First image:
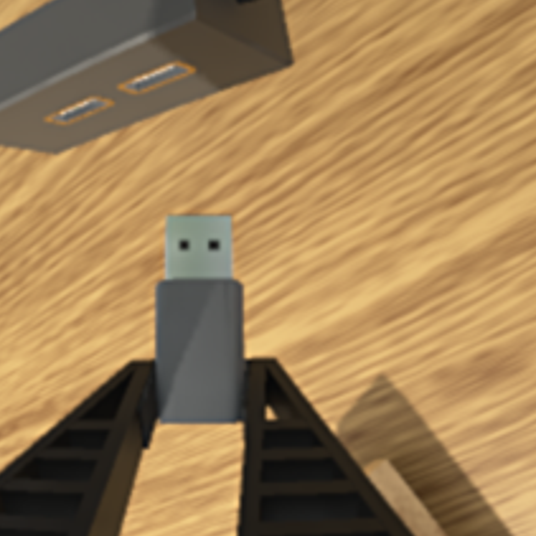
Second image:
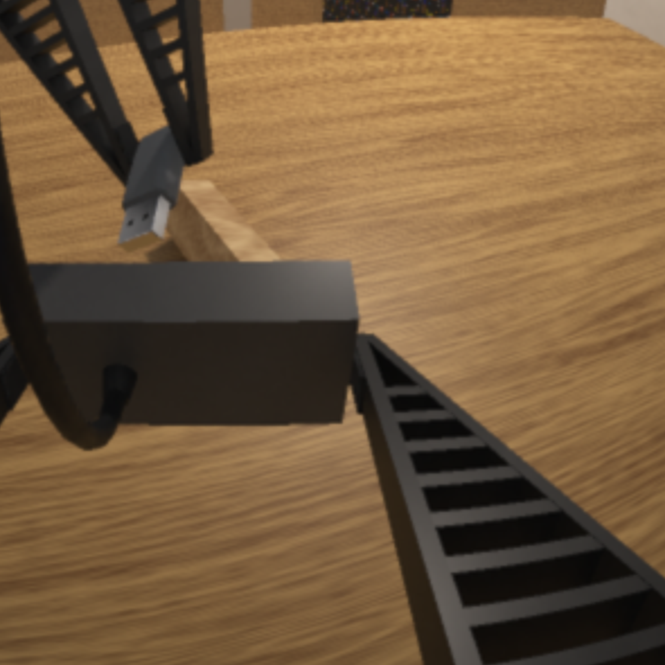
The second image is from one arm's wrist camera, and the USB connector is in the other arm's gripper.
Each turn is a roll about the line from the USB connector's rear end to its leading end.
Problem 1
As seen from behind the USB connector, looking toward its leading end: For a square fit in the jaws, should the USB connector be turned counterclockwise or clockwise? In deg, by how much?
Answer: 5.1° counterclockwise
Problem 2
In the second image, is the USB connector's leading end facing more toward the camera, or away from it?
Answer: toward
